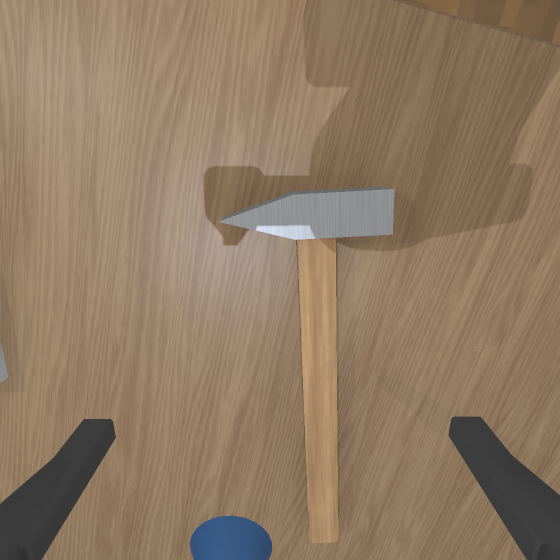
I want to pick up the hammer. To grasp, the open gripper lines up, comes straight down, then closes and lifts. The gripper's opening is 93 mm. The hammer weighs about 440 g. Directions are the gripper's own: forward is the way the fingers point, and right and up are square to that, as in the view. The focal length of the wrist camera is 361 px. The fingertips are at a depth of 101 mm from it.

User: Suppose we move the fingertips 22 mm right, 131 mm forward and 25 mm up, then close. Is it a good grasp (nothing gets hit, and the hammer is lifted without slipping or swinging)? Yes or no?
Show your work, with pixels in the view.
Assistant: Open fingertips: [240, 245] and [393, 243]
Their height above the table: 14 mm
Way in: clear.
The fingers overlap it by 5 mm from their tips.
Width at the pads: 22 mm
Once gripped, the pads press on it head-on.
Weight: about 440 g
Center of mass: [320, 244], 2 mm horizontally from the middle of where it's gripped
The pads can hold that.
Answer: Yes

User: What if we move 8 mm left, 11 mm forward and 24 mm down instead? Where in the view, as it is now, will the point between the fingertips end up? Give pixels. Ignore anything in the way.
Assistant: [257, 463]

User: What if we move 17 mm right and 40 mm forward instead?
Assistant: [326, 355]
